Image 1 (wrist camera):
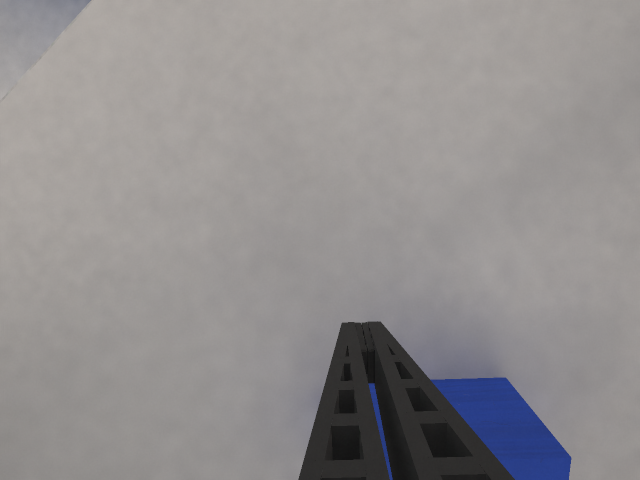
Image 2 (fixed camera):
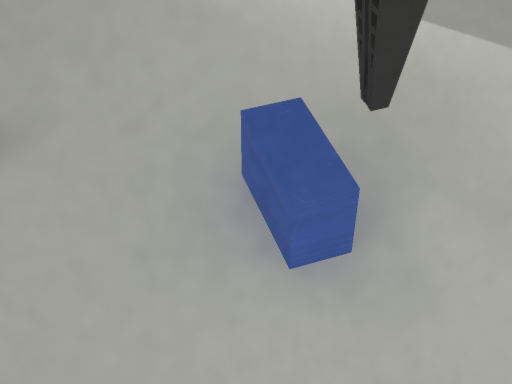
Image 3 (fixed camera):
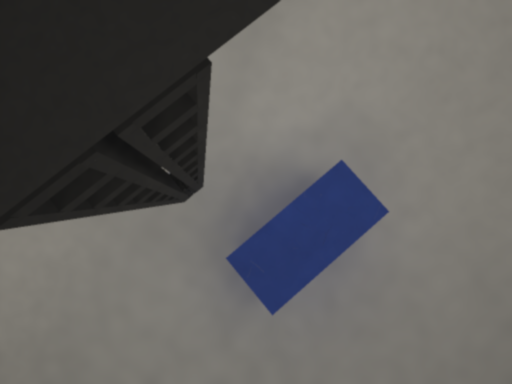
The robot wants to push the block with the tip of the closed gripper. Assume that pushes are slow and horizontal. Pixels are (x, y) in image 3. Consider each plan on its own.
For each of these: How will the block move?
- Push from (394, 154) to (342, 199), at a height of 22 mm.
It slides along with almost no turn.
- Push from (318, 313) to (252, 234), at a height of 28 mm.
It slides, and turns clockwise by about 50° (seen from above).
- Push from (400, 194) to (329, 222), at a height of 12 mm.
It slides along with almost no turn.
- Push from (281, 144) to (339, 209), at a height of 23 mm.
It slides, and turns clockwise by about 30° (seen from above).
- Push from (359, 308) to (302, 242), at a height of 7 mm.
It slides along with almost no turn.
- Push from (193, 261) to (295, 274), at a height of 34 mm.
It slides, and turns counterclockwise by about 25° (seen from above).
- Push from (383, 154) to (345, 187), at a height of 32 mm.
It slides along with almost no turn.
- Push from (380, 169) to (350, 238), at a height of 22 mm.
It slides, and turns clockwise by about 15° (seen from above).
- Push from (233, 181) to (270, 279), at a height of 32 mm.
It slides, and turns counterclockwise by about 35° (seen from above).
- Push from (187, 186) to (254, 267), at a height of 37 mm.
It slides, and turns counterclockwise by about 20° (seen from above).
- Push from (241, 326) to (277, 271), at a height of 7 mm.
It slides along with almost no turn.
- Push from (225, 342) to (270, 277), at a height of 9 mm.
It slides along with almost no turn.
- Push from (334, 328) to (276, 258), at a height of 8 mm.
It slides, and turns clockwise by about 30° (seen from above).
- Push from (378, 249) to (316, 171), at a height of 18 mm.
It slides, and turns counterclockwise by about 50° (seen from above).
